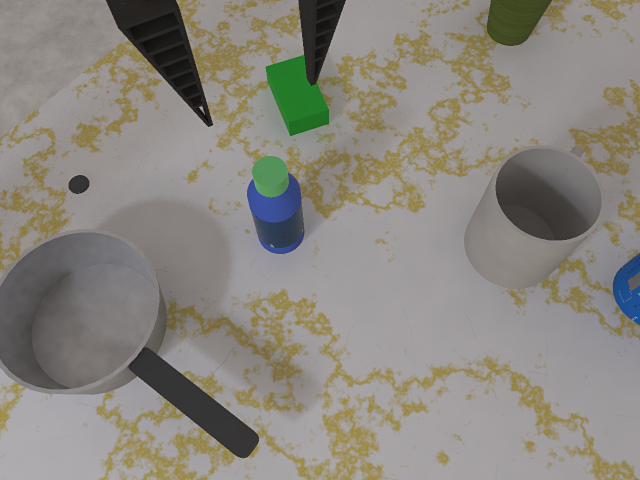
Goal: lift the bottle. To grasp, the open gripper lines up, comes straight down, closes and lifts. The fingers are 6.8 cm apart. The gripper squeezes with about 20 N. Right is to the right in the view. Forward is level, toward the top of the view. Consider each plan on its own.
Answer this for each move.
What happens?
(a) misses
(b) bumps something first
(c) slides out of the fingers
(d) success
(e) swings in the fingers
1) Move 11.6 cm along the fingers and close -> d
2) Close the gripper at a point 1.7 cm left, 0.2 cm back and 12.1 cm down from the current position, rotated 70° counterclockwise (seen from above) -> c
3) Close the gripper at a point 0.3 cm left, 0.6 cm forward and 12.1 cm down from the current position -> d
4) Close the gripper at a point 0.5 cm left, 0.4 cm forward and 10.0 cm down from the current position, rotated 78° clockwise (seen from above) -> d
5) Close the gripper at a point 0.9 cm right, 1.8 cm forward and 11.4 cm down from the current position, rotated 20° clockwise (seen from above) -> c
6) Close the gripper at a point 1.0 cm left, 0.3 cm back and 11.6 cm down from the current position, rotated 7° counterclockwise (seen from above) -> d
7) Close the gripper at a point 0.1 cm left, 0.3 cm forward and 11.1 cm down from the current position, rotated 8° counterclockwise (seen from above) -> d
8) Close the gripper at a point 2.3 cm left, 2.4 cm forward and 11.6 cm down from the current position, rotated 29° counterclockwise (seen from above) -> a
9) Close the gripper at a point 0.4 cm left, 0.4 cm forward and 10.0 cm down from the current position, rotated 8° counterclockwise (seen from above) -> d
